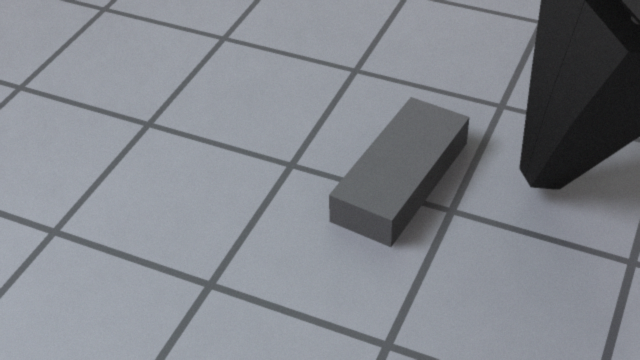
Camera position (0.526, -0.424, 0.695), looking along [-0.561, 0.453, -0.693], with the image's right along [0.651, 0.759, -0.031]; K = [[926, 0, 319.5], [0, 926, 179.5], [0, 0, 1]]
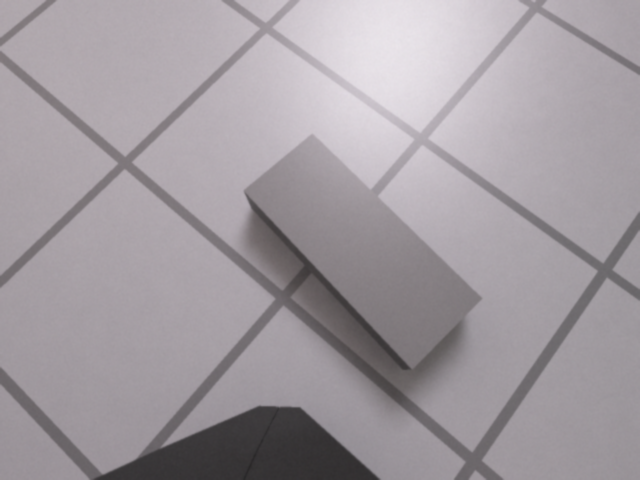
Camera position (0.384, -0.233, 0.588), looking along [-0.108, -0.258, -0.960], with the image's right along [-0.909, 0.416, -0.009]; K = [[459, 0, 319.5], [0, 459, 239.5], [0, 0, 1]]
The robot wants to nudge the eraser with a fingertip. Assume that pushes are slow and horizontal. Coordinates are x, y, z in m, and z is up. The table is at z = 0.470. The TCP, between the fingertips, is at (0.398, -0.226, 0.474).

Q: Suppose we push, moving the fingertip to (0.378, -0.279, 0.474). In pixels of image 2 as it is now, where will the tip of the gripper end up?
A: (271, 199)

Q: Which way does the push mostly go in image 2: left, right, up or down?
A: up

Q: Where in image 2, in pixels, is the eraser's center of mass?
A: (356, 249)

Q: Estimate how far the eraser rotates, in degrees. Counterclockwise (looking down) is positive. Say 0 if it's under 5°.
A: -18

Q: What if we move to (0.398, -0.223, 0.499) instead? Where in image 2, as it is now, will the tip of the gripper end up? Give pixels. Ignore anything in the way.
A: (272, 462)
